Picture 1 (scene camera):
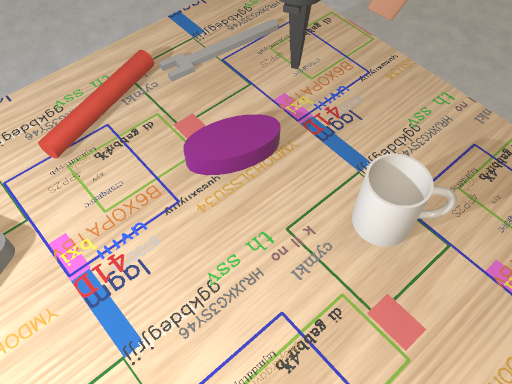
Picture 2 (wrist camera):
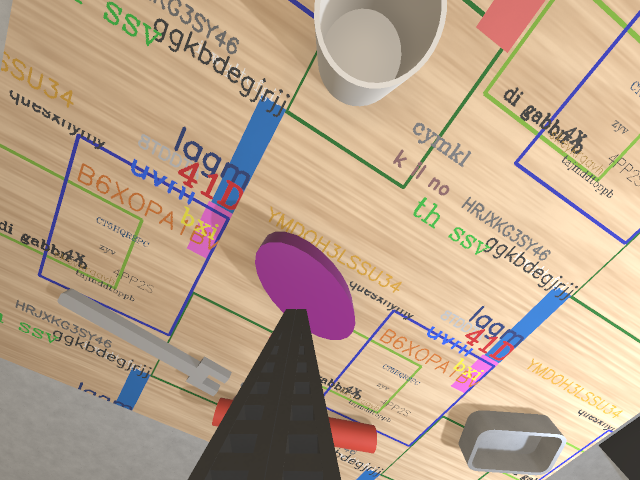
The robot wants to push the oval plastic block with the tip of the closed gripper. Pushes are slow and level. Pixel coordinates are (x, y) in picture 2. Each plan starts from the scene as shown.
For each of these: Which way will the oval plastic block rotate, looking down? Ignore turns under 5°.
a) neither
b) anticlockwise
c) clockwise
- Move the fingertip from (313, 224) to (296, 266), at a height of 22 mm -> b
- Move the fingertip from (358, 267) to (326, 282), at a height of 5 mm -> c
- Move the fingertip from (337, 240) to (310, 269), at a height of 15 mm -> b
